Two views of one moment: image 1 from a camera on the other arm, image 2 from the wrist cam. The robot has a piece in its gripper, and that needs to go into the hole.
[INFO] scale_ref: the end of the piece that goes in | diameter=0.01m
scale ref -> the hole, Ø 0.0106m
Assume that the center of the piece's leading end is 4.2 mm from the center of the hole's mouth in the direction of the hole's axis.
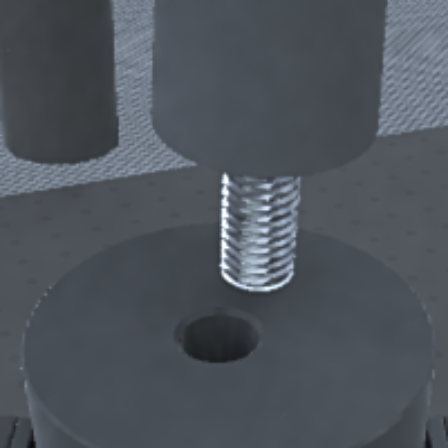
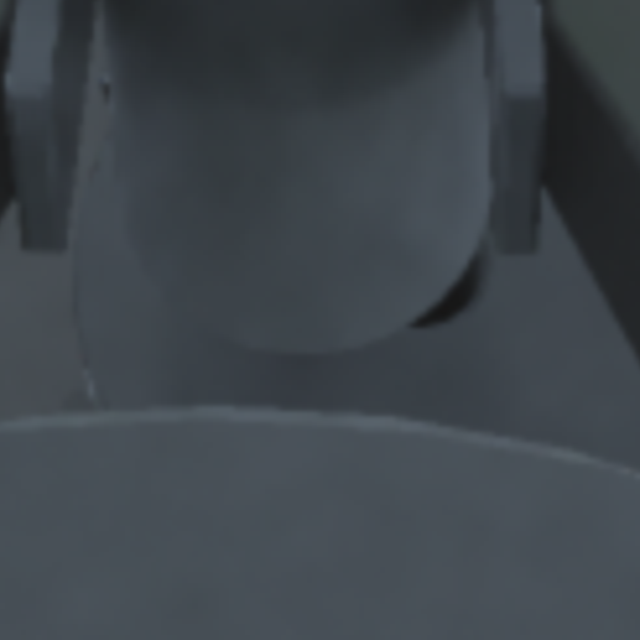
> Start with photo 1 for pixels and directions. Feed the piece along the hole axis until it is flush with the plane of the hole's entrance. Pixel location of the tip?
(257, 297)
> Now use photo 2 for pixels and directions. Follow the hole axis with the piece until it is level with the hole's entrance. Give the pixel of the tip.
(310, 305)
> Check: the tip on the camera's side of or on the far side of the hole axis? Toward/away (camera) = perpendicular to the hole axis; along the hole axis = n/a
camera's side
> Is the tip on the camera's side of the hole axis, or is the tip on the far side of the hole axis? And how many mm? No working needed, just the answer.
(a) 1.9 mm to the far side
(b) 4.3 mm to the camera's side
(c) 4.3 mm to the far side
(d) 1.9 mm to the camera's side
b
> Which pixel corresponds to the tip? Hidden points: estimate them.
(311, 288)
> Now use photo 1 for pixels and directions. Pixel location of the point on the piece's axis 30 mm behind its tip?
(267, 63)
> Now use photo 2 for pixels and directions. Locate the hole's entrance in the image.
(418, 262)
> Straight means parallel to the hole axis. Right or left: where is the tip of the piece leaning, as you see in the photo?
right
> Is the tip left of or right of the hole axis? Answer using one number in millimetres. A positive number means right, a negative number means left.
-8.7
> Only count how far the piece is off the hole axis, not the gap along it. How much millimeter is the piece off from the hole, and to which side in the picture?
8.7 mm to the left
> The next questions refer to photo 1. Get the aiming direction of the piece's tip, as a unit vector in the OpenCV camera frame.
[-0.05, 0.72, 0.69]
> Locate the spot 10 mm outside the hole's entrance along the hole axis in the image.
(216, 271)
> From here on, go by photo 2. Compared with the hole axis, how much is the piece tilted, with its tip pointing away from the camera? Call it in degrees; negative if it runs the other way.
-3
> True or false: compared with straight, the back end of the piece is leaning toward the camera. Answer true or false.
false
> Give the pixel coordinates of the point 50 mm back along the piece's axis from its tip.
(294, 6)
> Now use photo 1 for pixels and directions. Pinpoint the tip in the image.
(257, 272)
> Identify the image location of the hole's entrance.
(219, 334)
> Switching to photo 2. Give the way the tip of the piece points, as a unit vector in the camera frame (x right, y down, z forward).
[0.02, 0.53, 0.85]
